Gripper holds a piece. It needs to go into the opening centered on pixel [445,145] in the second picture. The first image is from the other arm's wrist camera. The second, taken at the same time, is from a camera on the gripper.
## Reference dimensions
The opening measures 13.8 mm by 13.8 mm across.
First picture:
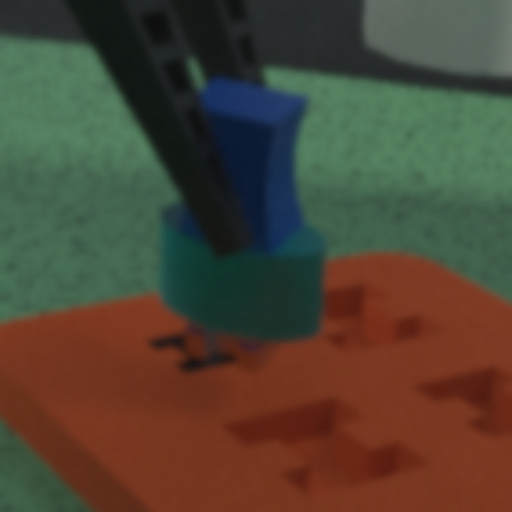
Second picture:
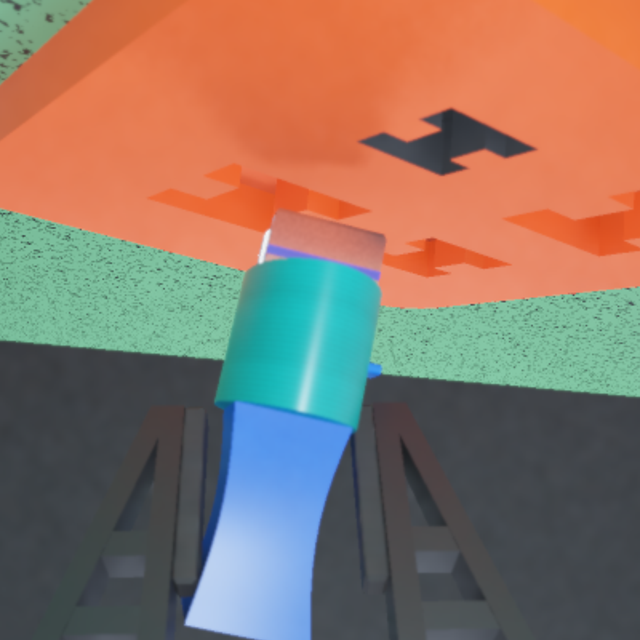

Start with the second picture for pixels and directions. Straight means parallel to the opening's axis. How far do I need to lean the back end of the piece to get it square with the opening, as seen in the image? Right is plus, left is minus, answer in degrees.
6.1°
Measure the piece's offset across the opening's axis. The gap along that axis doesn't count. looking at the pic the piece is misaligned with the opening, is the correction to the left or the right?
to the right
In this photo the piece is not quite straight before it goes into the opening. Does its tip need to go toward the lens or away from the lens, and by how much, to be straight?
Toward the lens, 2.3°
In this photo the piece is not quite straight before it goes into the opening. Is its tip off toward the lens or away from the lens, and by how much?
Away from the lens, 2.3°
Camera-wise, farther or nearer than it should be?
Farther
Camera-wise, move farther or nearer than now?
Nearer
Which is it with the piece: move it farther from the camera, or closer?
Move it closer to the camera, 9.5 mm.
